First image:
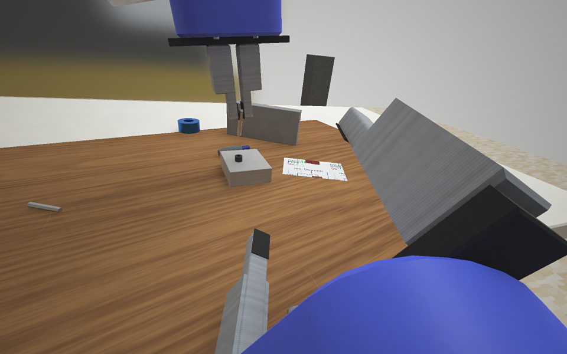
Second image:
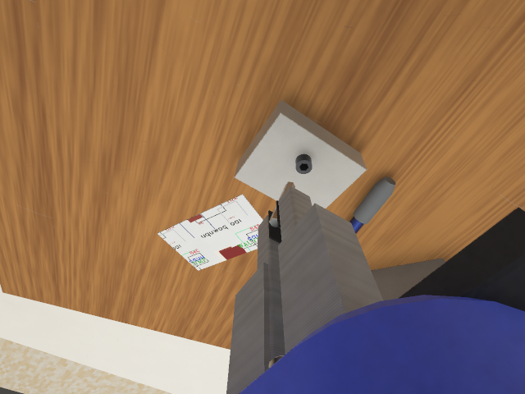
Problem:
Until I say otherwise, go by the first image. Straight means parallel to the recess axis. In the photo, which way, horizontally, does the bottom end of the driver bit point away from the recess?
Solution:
Left
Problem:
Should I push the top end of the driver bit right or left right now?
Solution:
Left
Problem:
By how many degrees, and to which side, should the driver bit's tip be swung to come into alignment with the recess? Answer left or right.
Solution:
4.0 degrees, right
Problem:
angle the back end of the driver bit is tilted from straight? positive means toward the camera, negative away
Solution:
+13.3°
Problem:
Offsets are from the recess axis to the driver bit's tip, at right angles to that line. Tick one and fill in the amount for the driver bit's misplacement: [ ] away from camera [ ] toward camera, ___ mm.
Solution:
Toward camera, 12 mm
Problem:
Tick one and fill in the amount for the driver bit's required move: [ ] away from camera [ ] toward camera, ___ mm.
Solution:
Away from camera, 12 mm
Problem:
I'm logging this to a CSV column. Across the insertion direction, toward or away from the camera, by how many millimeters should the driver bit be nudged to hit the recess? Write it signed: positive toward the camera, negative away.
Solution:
-12
